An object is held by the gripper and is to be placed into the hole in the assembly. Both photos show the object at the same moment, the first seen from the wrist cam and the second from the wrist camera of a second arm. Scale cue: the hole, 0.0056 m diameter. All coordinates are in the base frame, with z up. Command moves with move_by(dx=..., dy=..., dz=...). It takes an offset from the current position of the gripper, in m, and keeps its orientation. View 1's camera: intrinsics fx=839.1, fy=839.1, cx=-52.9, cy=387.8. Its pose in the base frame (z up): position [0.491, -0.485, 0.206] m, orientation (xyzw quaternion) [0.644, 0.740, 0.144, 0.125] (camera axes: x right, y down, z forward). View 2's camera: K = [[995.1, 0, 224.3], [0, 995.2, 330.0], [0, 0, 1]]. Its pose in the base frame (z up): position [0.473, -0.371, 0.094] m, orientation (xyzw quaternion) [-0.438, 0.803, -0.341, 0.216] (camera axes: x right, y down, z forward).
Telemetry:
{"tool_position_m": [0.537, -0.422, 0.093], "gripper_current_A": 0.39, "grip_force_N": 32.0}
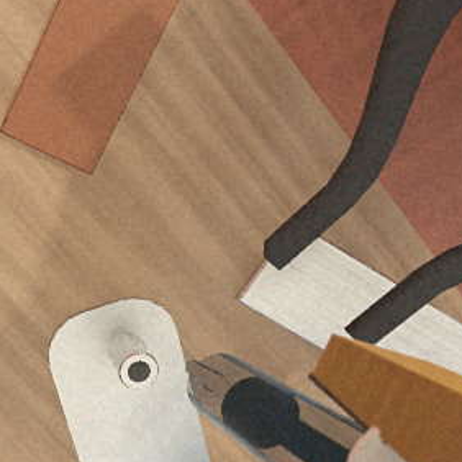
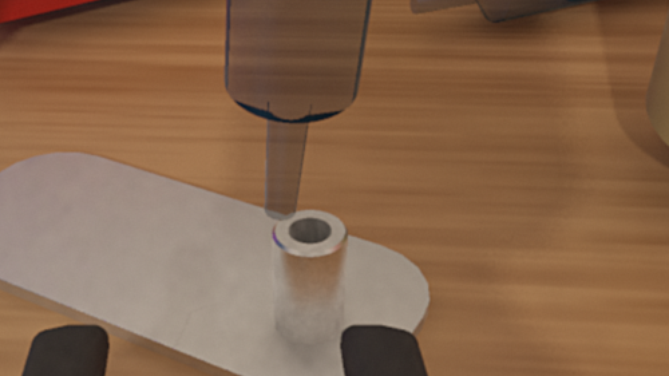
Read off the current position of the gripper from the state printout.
[0.537, -0.422, 0.093]
